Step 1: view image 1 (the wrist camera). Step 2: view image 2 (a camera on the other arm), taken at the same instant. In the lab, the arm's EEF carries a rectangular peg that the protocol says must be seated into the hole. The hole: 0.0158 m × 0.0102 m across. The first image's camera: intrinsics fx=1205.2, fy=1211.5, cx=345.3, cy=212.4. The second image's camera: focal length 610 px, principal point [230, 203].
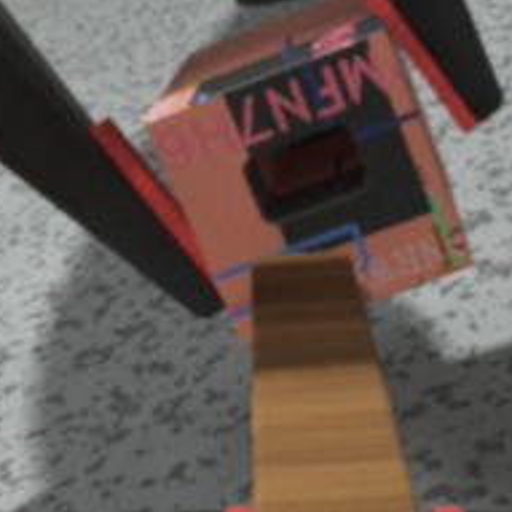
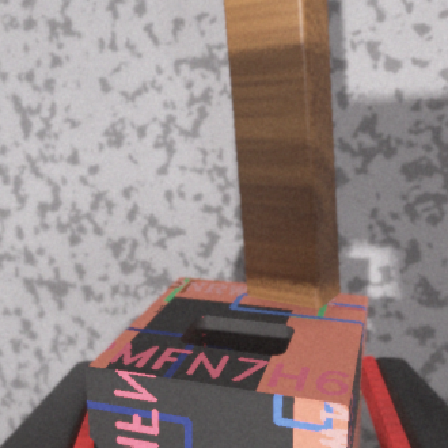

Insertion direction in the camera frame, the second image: [0.00, 0.97, 0.24]

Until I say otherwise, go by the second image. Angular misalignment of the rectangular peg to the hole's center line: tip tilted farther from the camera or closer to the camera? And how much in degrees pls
1° closer

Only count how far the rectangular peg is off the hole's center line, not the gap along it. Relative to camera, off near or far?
Far

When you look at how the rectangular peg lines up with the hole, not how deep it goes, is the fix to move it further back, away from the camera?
No

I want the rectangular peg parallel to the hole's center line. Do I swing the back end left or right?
Right

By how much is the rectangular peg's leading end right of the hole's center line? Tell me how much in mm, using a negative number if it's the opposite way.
8.6
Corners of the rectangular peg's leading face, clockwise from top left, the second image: [245, 296], [271, 279], [342, 291], [319, 309]
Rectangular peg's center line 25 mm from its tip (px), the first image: [311, 351]

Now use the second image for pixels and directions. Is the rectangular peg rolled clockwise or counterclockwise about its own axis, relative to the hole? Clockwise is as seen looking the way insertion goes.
Clockwise

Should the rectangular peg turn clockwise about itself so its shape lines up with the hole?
No

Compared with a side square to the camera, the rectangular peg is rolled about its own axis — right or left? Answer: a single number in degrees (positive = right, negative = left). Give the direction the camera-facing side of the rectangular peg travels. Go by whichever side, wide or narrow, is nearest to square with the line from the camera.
-31
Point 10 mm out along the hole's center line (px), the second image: [238, 270]
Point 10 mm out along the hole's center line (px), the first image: [303, 197]
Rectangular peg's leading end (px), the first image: [302, 282]
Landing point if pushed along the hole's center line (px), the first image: [302, 277]
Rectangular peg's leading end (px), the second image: [293, 293]
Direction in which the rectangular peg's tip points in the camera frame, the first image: [-0.08, -0.27, 0.96]
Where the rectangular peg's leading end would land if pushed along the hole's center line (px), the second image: [293, 303]
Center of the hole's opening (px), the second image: [238, 334]
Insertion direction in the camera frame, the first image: [0.00, -0.30, 0.95]
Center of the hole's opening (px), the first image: [305, 175]
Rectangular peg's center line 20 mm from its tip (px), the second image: [286, 175]
